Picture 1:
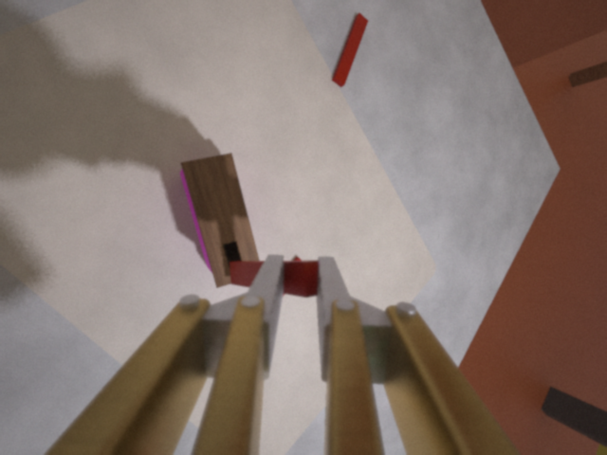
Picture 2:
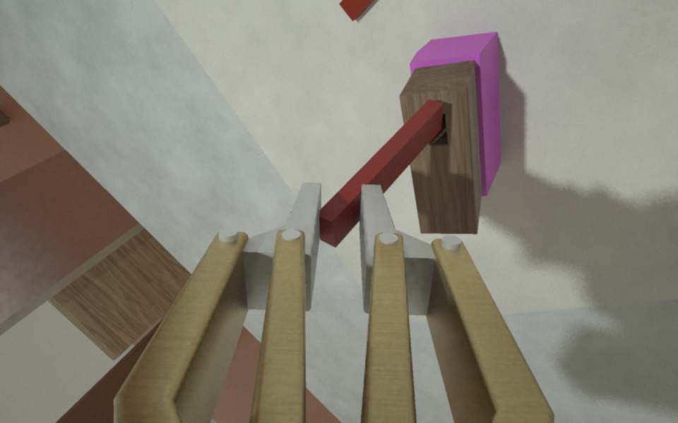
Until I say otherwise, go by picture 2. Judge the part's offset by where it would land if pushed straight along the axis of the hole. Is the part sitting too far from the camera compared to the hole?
No
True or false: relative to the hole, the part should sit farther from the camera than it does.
True
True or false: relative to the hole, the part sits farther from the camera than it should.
False
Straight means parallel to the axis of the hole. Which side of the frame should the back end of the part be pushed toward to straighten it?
Right
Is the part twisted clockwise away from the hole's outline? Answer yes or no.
Yes
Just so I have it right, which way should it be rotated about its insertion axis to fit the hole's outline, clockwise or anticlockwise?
Anticlockwise
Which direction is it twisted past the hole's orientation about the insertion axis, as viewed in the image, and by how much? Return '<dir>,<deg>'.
clockwise,14
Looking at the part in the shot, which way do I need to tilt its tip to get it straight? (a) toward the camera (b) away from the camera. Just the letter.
b
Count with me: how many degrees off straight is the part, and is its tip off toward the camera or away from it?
14 degrees, toward the camera.
